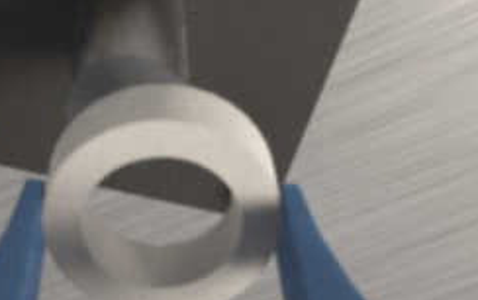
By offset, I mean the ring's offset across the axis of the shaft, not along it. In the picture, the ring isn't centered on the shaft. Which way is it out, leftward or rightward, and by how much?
Rightward, 4 mm
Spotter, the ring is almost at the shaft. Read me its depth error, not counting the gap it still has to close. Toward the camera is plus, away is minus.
-3 mm
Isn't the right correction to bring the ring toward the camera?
Yes
